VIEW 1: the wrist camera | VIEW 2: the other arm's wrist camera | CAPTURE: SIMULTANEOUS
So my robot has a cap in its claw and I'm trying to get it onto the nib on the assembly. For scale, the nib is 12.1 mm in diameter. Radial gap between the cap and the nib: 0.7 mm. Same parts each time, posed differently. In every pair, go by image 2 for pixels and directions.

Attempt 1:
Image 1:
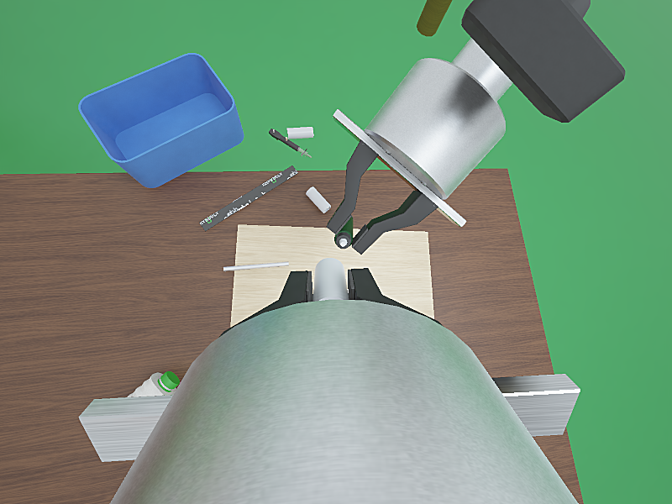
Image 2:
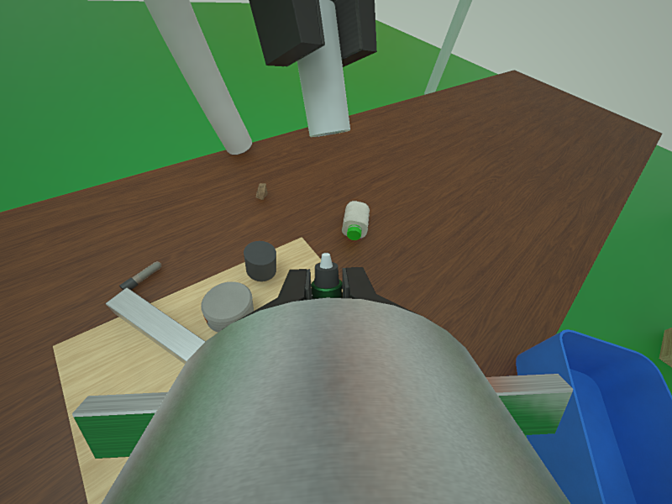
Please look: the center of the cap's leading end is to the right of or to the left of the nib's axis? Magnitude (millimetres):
right, 3.2 mm
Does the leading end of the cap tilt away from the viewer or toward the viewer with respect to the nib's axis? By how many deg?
toward, 1°
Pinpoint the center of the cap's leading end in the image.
(330, 133)
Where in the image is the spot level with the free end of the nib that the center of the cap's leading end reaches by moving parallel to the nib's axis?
(332, 250)
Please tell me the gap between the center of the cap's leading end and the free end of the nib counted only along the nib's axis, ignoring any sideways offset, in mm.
51.7 mm

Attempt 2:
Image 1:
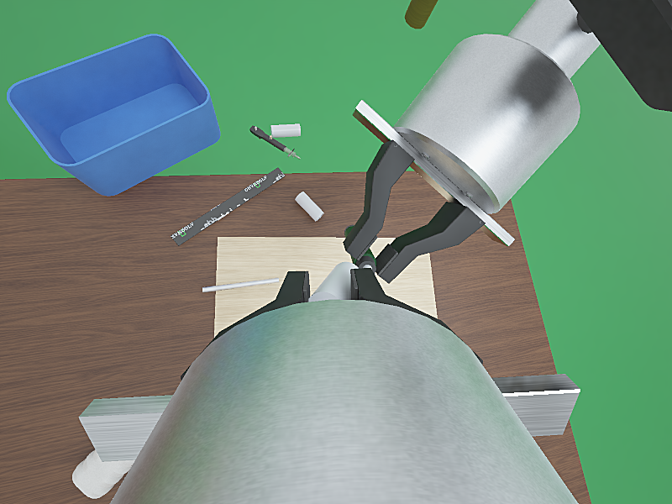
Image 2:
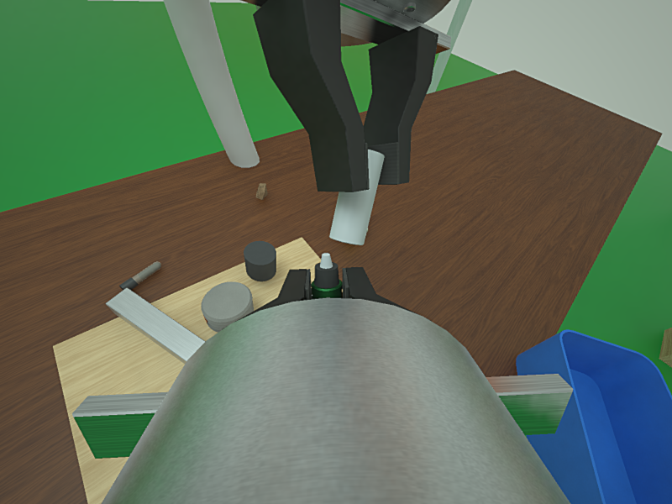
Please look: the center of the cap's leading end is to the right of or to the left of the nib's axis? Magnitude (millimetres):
right, 9.8 mm
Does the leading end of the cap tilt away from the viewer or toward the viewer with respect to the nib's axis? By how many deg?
toward, 11°
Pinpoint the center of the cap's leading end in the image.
(346, 240)
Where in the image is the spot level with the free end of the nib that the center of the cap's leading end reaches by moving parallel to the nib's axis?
(346, 247)
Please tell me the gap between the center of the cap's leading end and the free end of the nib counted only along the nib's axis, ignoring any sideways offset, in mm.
3.6 mm

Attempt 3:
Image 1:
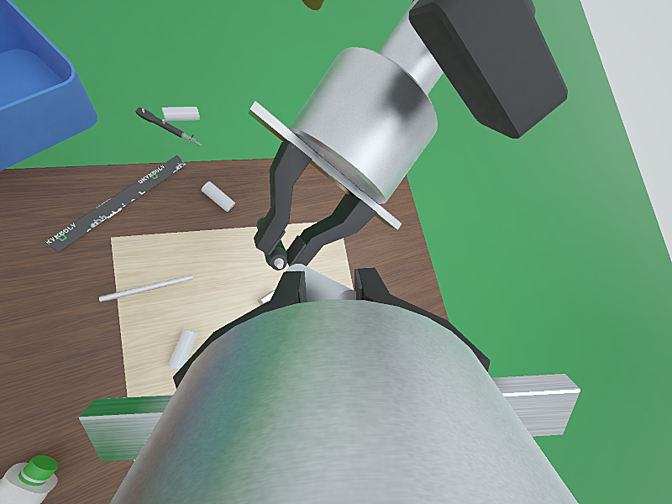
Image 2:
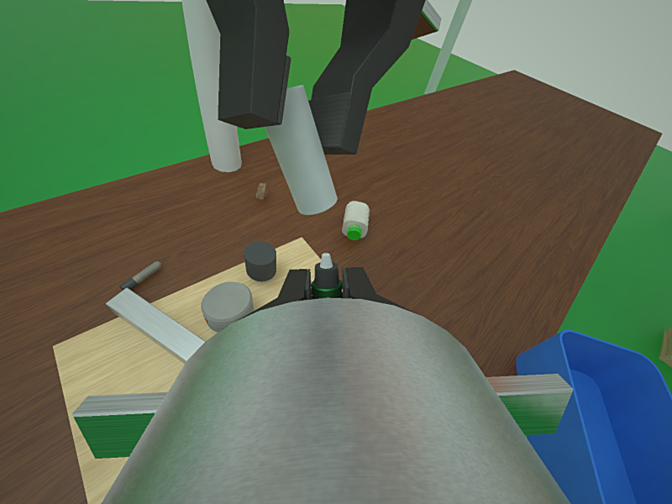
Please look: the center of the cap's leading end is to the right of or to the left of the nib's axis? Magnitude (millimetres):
left, 2.8 mm
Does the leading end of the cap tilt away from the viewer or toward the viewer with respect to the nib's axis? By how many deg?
away, 15°
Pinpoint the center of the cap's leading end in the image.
(317, 204)
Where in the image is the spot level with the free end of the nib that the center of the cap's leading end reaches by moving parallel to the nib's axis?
(319, 258)
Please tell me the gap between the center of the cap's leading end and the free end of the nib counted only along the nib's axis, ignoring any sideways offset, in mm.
24.6 mm

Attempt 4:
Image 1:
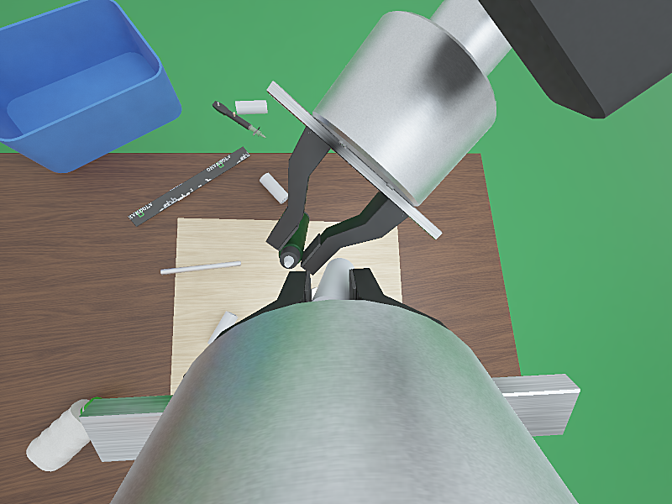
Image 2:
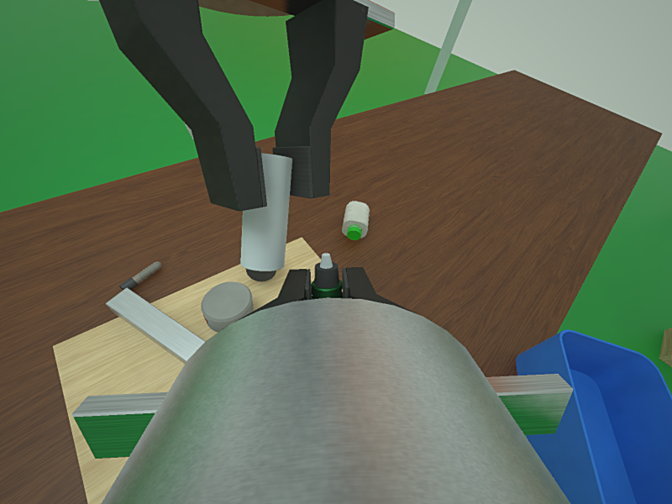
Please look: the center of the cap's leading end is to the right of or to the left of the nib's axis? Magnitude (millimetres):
left, 27.1 mm
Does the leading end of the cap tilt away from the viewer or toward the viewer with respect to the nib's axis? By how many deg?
toward, 7°
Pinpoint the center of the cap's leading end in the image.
(262, 265)
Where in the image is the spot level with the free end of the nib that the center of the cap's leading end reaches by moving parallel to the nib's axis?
(263, 271)
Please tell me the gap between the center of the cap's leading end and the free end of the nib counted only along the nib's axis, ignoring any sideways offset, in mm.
2.9 mm

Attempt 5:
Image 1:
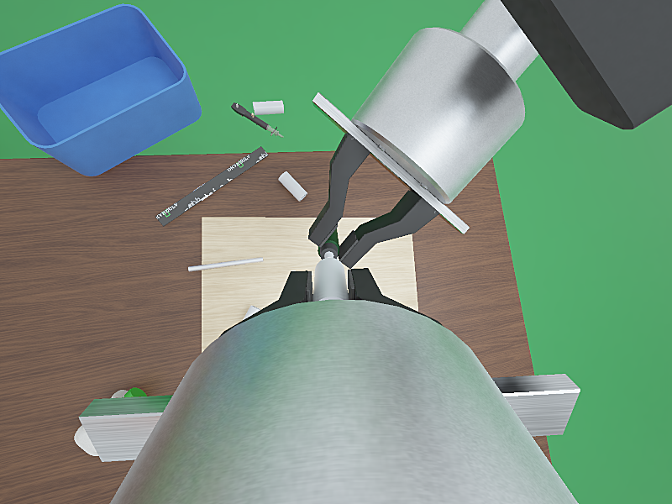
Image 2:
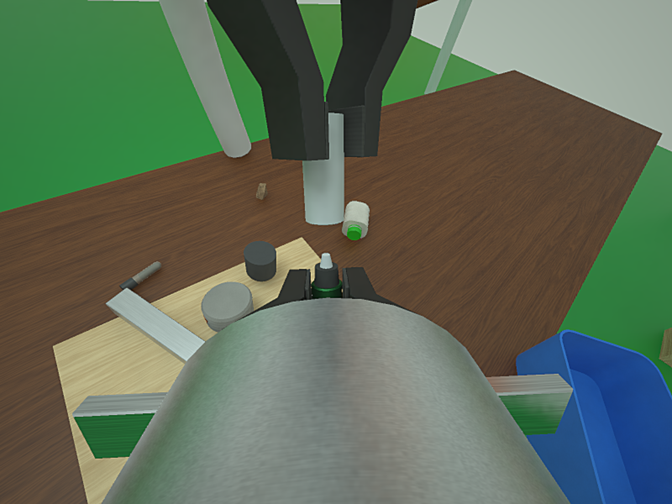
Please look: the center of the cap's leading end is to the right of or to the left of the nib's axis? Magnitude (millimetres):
0.0 mm
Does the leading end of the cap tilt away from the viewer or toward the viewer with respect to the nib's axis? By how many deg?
0°
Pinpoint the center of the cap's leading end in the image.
(324, 220)
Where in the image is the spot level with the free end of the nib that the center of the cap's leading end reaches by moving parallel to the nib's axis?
(325, 254)
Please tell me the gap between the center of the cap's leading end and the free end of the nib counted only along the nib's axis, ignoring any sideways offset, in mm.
16.4 mm
